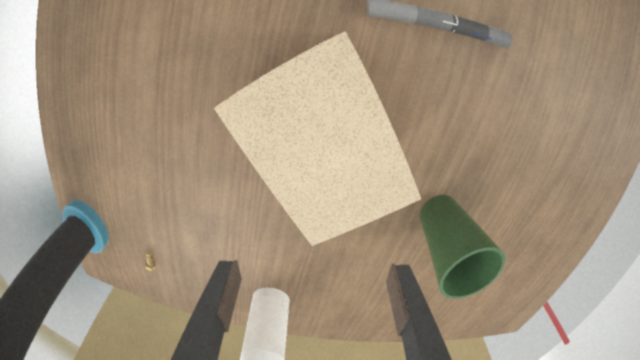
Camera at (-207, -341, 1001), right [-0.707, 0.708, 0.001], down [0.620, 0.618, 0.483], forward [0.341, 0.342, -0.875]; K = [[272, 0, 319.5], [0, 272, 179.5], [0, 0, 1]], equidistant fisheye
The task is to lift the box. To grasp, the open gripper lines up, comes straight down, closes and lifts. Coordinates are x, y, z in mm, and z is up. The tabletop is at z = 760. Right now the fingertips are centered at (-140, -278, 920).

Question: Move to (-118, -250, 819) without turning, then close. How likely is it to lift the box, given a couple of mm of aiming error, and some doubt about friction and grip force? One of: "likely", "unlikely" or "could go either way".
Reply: unlikely

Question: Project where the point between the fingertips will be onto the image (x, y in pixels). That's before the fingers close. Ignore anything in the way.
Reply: (321, 209)

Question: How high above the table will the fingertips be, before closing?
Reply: 59 mm

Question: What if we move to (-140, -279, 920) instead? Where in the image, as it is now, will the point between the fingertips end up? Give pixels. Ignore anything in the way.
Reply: (313, 273)

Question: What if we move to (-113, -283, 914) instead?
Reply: (271, 283)

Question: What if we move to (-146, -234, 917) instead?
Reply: (382, 301)

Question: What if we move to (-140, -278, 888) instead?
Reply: (315, 228)

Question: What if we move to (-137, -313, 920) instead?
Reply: (245, 234)

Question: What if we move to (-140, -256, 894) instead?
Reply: (343, 257)

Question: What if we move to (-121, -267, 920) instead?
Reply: (303, 301)

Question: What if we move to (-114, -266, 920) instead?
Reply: (296, 307)
